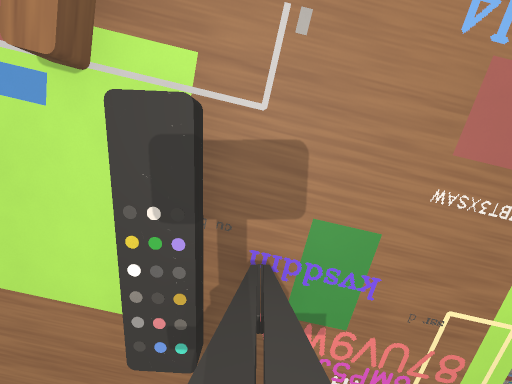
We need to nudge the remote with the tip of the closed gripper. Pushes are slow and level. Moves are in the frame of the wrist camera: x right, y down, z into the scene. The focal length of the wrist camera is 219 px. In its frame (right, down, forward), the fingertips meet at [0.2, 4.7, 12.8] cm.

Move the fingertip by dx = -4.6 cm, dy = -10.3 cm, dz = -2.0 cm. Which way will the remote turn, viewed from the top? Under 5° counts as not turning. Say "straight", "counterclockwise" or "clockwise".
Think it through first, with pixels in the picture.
The push goes from [260, 272] to [167, 78].
In the picture, it goes mostly up.
The center of mass is at [162, 243]. Projected to the push's height, it's at [165, 240].
The push's line passes right of the center of mass.
Pushing up, right of the center of mass, turns it counterclockwise.
Answer: counterclockwise

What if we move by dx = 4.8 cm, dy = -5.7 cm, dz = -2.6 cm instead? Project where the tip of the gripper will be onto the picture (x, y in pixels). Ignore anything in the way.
[363, 171]

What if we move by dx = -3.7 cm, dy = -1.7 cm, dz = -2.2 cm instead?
[183, 255]

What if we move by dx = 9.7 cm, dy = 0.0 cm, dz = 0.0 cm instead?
[426, 272]
